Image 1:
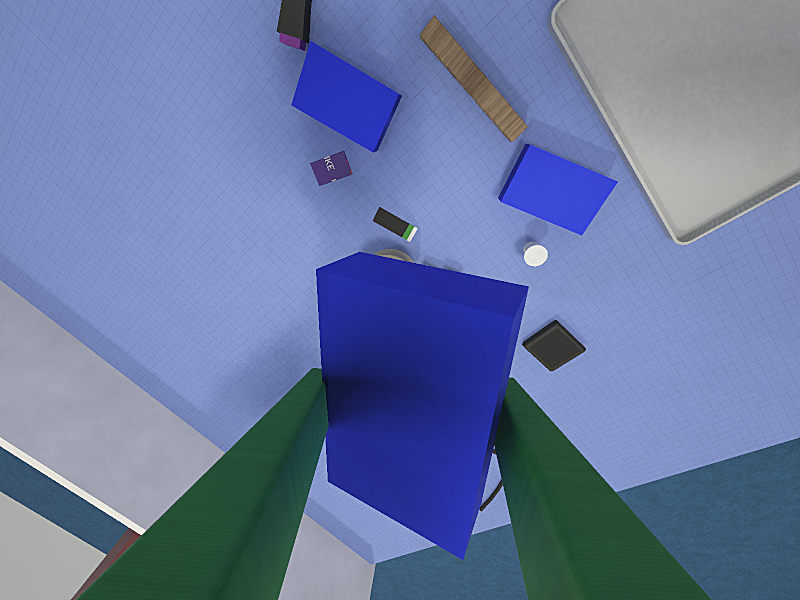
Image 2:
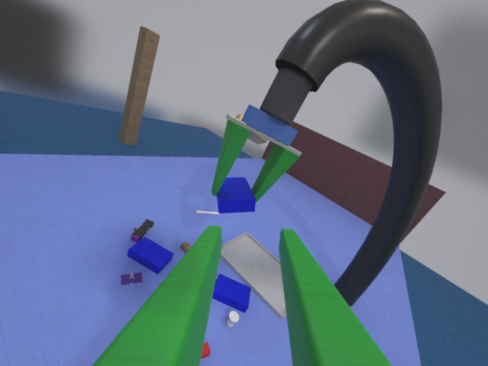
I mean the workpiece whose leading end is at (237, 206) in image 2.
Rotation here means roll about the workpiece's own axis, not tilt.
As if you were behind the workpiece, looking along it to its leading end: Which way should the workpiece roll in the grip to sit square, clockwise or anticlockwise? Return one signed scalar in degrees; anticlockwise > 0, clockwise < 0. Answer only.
25

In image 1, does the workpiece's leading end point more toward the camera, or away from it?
Away

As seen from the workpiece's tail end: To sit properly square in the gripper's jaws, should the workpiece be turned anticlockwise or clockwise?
Anticlockwise

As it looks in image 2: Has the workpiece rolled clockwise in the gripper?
No

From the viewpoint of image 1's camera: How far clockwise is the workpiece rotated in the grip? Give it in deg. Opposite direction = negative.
25
